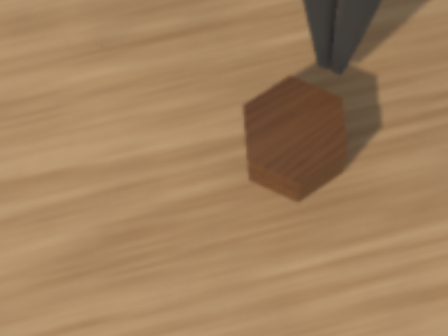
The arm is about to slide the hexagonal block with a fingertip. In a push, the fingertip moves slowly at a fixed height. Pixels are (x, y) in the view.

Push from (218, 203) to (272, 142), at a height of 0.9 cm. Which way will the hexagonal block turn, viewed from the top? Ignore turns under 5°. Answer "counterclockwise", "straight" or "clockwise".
clockwise
